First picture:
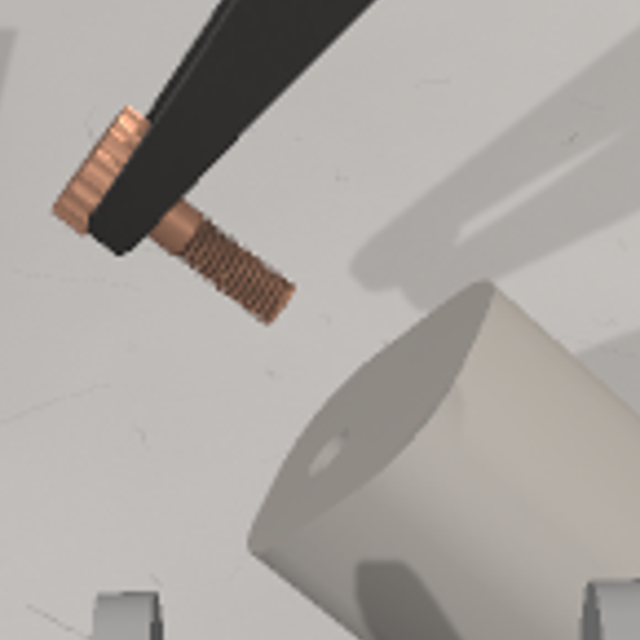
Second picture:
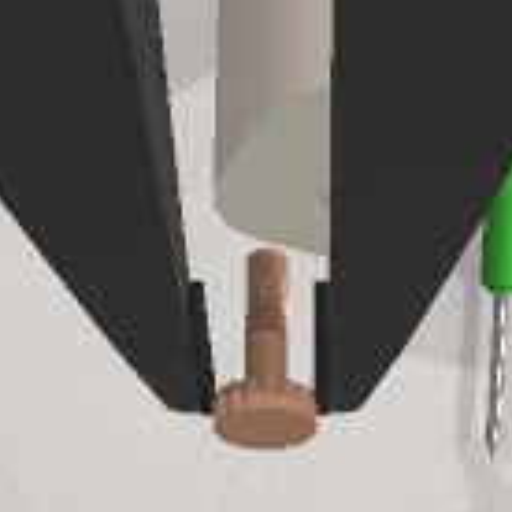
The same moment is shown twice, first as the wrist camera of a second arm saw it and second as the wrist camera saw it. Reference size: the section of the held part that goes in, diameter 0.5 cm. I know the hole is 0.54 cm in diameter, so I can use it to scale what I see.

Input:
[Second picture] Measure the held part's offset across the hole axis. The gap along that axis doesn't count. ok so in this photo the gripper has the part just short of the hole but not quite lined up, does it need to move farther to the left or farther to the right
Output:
farther to the right

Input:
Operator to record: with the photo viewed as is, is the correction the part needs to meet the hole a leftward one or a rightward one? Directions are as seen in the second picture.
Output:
Rightward

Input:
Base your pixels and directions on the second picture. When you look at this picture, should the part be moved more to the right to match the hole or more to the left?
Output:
right

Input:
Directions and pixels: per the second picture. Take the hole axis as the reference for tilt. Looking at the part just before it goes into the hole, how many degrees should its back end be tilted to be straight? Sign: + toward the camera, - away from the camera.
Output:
+3°

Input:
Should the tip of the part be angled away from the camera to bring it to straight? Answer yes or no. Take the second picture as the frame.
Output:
yes

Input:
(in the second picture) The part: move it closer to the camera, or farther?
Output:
Farther
